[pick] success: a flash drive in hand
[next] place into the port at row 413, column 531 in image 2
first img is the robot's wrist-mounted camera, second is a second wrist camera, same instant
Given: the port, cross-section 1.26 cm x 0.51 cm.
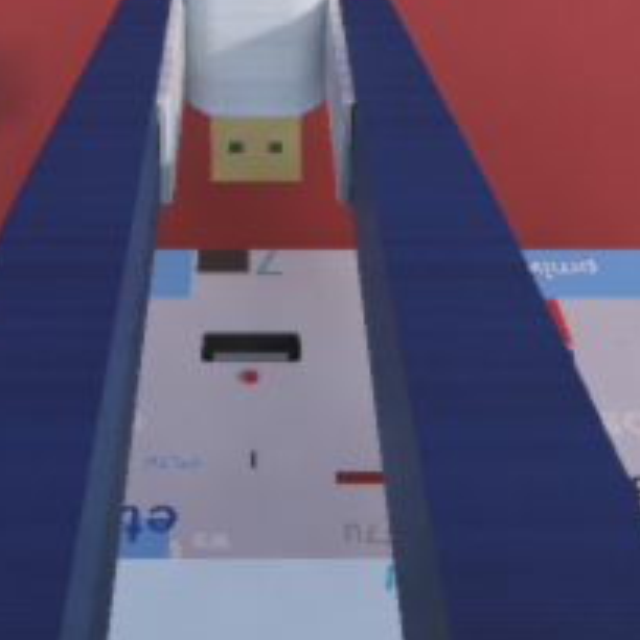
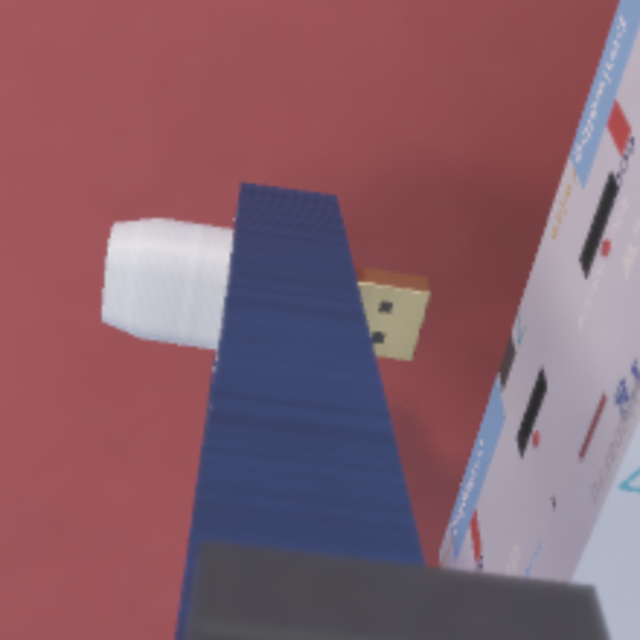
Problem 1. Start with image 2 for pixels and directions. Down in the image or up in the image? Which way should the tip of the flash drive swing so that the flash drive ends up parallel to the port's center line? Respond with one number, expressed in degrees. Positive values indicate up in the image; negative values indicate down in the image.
0

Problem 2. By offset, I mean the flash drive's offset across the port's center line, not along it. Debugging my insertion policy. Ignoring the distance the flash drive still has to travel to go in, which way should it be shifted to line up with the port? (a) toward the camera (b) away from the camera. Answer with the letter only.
a

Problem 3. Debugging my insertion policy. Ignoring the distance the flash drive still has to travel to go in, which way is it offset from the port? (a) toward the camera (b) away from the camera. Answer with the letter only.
b
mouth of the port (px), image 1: [251, 346]
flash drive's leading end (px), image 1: [255, 173]
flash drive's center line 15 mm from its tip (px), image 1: [255, 77]
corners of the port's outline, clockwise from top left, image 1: [202, 332], [299, 332], [301, 361], [200, 361]
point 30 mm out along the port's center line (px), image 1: [250, 142]
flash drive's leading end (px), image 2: [420, 319]
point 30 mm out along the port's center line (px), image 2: [306, 379]
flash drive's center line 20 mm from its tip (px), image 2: [282, 299]
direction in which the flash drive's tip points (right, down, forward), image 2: [0.99, 0.15, 0.04]
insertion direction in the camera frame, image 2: [0.99, 0.15, 0.04]
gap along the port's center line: 13.8 mm
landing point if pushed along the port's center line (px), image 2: [514, 333]
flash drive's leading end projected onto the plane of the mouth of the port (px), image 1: [255, 257]

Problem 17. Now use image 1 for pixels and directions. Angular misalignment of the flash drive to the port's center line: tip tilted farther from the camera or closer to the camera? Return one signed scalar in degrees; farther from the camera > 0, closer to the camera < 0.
0

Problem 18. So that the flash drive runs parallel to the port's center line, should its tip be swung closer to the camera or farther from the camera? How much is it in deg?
0 degrees
